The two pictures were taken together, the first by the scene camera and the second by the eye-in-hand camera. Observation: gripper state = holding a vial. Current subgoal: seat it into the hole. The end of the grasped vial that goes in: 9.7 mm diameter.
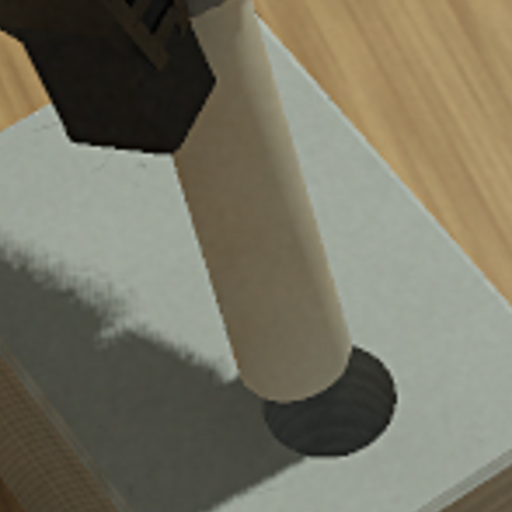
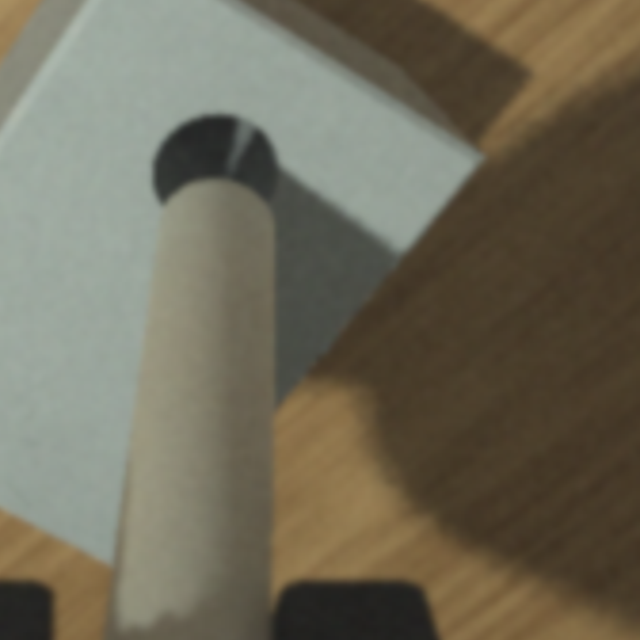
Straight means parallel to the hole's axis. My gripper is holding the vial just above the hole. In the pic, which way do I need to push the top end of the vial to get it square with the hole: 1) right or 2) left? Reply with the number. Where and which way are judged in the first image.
1

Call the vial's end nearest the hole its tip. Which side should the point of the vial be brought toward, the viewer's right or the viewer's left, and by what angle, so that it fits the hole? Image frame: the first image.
The viewer's left, 9°

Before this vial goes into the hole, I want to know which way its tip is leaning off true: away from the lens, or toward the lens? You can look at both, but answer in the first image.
Toward the lens

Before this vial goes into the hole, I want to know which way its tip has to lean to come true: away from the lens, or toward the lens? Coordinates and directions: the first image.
Away from the lens

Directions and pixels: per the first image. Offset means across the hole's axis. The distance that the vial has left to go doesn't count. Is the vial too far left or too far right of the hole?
left

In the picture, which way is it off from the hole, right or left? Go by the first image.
left

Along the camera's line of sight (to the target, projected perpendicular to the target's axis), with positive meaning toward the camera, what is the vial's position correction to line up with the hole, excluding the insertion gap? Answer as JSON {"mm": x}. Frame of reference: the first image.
{"mm": 1.5}

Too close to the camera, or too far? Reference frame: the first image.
Too far.
